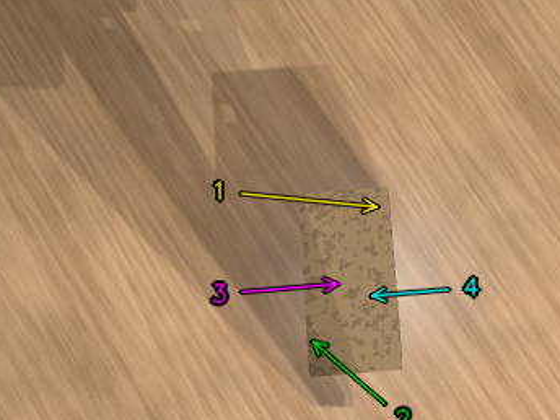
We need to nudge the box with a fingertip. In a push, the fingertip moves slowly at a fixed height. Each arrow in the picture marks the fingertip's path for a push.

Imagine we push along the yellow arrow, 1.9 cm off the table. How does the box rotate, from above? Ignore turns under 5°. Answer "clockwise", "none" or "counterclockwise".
clockwise

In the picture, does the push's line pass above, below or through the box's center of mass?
Above it

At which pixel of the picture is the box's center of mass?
[353, 280]

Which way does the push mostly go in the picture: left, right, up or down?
right

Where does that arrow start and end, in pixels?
From [241, 193] to [376, 206]
